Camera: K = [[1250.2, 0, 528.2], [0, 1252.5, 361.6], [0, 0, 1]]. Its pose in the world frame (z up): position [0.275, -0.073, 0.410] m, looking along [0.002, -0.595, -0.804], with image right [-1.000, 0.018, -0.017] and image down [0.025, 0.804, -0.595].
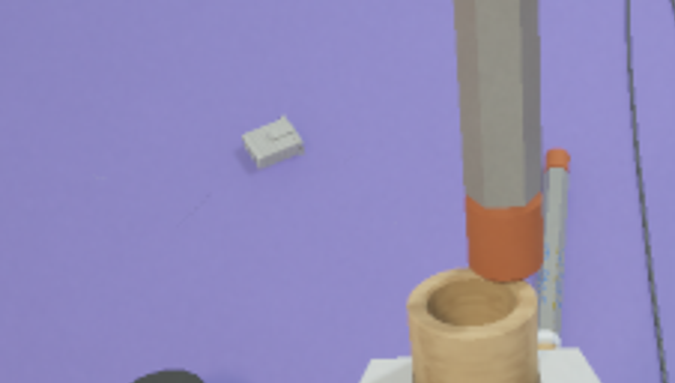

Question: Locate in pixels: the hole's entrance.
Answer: (471,299)
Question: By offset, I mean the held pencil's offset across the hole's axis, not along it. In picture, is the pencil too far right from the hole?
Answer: Yes
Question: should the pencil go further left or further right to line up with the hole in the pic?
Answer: further left
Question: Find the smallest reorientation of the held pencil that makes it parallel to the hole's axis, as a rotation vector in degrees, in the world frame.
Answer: [0, 0, 0]
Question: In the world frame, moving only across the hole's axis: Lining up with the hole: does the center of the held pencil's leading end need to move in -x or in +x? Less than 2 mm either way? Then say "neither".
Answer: +x
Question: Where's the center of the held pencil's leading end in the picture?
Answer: (506,267)
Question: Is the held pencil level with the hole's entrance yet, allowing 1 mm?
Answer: Yes
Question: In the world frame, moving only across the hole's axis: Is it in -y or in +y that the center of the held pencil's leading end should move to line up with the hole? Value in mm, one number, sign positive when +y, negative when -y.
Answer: 7.1
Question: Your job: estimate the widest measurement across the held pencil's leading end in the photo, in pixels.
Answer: 60 px
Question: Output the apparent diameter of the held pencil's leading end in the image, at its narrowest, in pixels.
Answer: 31 px
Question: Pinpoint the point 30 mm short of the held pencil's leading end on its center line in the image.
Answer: (498,51)
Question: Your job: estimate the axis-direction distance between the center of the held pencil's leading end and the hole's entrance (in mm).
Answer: 0.2 mm
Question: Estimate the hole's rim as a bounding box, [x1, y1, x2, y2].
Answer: [427, 275, 516, 324]
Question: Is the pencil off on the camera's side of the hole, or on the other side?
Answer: the other side
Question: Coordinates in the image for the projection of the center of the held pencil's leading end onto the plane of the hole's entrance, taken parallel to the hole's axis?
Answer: (506,268)
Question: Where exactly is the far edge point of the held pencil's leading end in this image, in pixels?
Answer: (505,251)
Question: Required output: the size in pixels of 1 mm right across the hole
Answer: 7.8
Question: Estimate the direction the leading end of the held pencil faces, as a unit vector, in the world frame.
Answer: [0.00, 0.31, -0.95]
